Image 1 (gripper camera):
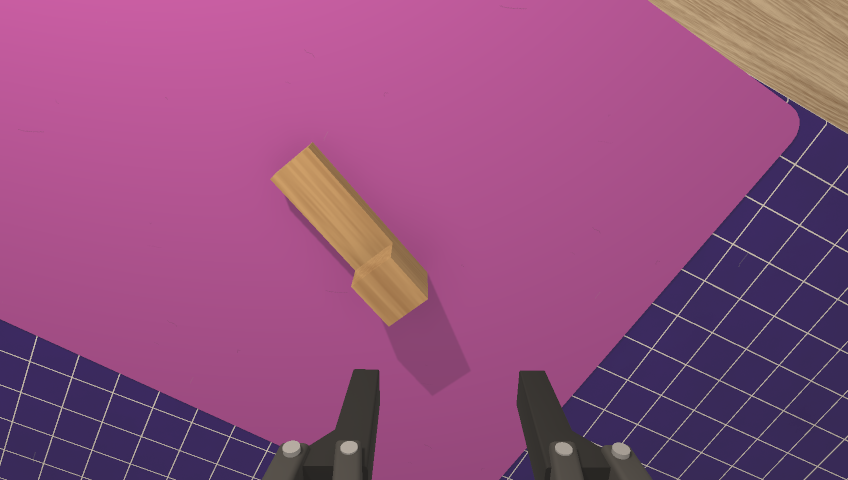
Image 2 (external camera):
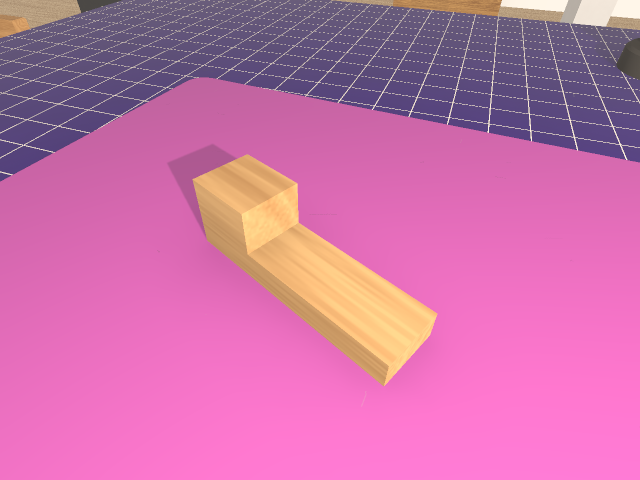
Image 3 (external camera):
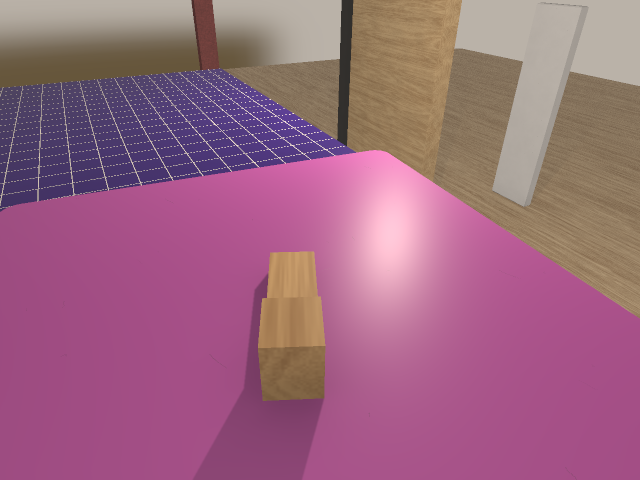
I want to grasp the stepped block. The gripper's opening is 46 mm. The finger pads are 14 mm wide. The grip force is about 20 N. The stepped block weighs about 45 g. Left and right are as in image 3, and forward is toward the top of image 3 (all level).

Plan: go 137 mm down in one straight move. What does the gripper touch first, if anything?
Nothing
